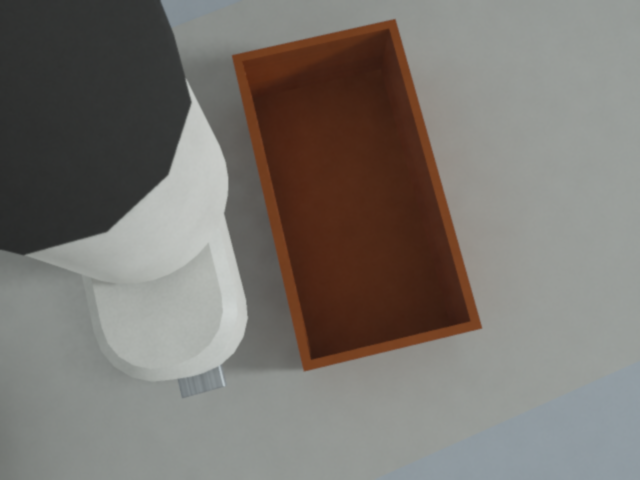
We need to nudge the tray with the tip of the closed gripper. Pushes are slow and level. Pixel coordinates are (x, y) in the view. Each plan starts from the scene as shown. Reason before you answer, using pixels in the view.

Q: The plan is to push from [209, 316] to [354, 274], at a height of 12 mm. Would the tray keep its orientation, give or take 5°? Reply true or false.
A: Center of mass: [349, 201]
Looking along the push, its line passes 34 mm right of the center of mass.
Pushing on the right turns it counterclockwise.
Answer: false

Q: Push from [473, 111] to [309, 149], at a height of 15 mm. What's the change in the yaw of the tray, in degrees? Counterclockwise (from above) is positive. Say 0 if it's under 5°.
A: Center of mass: [349, 201]
Looking along the push, its line passes 31 mm right of the center of mass.
Pushing on the right turns it counterclockwise.
Answer: 25

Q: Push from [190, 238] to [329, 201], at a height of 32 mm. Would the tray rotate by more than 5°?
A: Center of mass: [349, 201]
Looking along the push, its line passes 1 mm right of the center of mass.
That leaves almost no lever to turn it.
Answer: No.

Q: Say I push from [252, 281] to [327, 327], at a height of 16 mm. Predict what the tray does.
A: Center of mass: [349, 201]
Looking along the push, its line passes 57 mm right of the center of mass.
Pushing on the right turns it counterclockwise.
Answer: It slides, and turns counterclockwise by about 20° (seen from above).

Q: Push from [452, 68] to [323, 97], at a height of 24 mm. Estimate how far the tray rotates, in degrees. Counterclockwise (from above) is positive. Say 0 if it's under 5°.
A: Center of mass: [349, 201]
Looking along the push, its line passes 52 mm right of the center of mass.
Pushing on the right turns it counterclockwise.
Answer: 28

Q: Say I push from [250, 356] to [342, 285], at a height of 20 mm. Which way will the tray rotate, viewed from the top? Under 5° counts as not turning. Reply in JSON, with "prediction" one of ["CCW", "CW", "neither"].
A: Center of mass: [349, 201]
Looking along the push, its line passes 30 mm right of the center of mass.
Pushing on the right turns it counterclockwise.
Answer: {"prediction": "CCW"}

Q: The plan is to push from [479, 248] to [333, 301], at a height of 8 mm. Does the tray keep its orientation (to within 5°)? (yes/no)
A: Center of mass: [349, 201]
Looking along the push, its line passes 42 mm left of the center of mass.
Pushing on the left turns it clockwise.
Answer: no

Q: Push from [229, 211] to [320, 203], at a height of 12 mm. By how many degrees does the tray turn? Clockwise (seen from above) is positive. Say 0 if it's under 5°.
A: Center of mass: [349, 201]
Looking along the push, its line passes 2 mm left of the center of mass.
That leaves almost no lever to turn it.
Answer: 0
